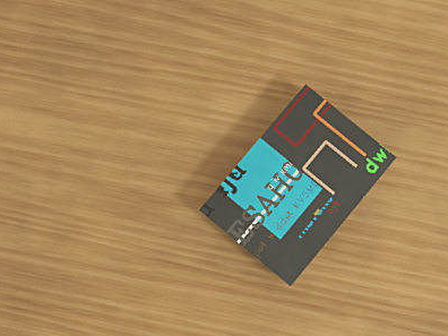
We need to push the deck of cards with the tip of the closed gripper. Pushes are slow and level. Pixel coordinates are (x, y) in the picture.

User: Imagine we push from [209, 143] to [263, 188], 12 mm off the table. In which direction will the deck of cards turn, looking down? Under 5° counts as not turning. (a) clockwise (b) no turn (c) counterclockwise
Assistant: c
